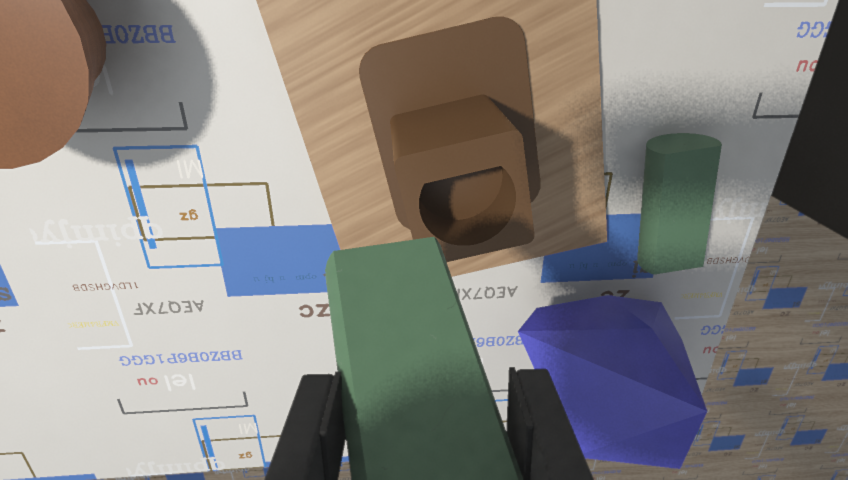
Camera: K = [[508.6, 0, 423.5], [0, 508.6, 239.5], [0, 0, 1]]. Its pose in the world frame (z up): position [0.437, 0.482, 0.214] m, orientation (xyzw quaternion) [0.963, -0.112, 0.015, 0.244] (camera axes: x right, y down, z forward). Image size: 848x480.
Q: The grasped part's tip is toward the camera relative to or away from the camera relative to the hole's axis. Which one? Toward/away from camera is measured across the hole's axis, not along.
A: toward

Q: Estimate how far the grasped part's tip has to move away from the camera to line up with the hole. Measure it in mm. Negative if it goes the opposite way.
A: 11

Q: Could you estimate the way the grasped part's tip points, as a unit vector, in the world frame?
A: [-0.08, 0.32, -0.94]

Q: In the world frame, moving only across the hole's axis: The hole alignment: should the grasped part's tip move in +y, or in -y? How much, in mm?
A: -y, 11 mm

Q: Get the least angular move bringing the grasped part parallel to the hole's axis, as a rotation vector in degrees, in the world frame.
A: [-19, -5, 0]

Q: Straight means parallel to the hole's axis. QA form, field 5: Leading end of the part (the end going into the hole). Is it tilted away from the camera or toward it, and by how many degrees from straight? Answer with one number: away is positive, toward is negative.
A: -18.9°

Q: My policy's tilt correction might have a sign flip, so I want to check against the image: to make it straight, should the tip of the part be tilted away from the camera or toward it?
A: The tip should be tilted away from the camera.

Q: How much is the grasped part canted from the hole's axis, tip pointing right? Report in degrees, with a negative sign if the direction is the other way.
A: -4.9

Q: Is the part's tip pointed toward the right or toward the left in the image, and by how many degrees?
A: Toward the left, 4.9°

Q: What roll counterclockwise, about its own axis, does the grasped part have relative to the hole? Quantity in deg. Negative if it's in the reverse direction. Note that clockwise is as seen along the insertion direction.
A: -11.3

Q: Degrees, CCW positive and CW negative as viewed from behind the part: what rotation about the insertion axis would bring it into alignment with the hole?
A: 11.3°

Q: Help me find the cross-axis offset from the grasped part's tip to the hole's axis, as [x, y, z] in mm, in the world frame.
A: [26.3, -10.9, 0.0]

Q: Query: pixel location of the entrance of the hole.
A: [467, 202]

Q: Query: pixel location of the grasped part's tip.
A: [385, 267]

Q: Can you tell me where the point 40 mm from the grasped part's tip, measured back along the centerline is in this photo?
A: [422, 423]

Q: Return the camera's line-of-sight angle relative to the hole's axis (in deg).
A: 25.6°

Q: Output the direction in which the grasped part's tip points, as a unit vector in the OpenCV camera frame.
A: [-0.23, -0.70, 0.68]

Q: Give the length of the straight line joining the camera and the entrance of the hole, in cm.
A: 17.1 cm

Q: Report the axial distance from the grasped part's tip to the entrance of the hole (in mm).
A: 48 mm

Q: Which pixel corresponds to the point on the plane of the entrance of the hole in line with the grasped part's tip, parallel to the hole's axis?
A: [382, 191]

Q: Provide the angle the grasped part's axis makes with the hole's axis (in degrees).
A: 19.5°
